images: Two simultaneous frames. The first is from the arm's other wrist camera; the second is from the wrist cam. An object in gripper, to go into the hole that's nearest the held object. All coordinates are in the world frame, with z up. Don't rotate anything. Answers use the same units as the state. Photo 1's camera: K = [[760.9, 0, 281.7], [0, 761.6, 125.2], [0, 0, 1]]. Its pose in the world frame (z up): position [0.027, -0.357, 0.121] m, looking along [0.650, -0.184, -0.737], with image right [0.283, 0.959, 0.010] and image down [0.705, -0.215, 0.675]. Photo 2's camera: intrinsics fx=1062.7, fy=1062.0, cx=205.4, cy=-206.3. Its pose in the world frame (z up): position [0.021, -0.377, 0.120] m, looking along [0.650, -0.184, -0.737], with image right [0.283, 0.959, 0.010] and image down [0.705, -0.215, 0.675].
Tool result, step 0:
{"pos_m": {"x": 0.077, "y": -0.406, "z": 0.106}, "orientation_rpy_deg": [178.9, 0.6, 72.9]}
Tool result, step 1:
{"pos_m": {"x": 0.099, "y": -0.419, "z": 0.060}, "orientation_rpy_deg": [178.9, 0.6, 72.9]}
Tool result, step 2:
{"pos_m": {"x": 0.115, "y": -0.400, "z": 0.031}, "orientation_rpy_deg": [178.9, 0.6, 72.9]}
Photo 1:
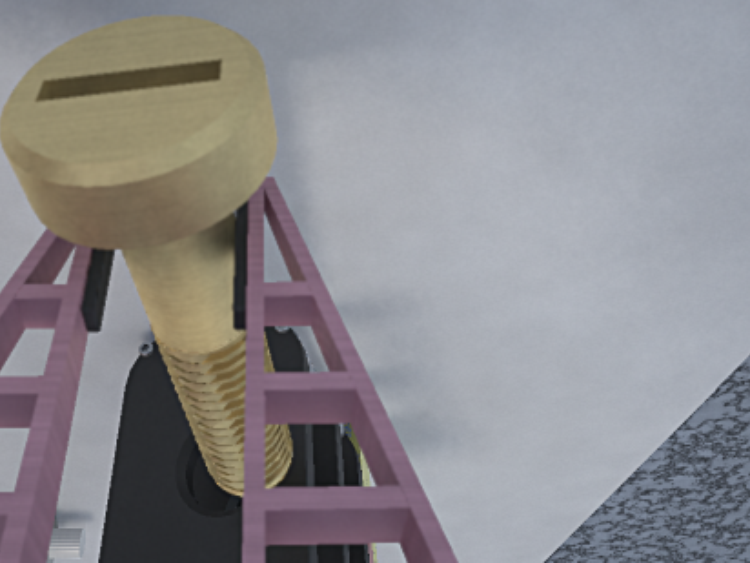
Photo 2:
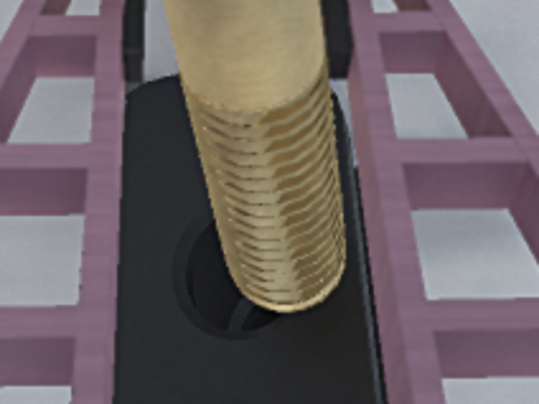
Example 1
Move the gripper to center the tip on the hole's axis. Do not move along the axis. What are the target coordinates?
{"x": 0.115, "y": -0.411, "z": 0.026}
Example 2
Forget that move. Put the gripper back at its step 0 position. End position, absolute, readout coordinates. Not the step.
{"x": 0.077, "y": -0.406, "z": 0.106}
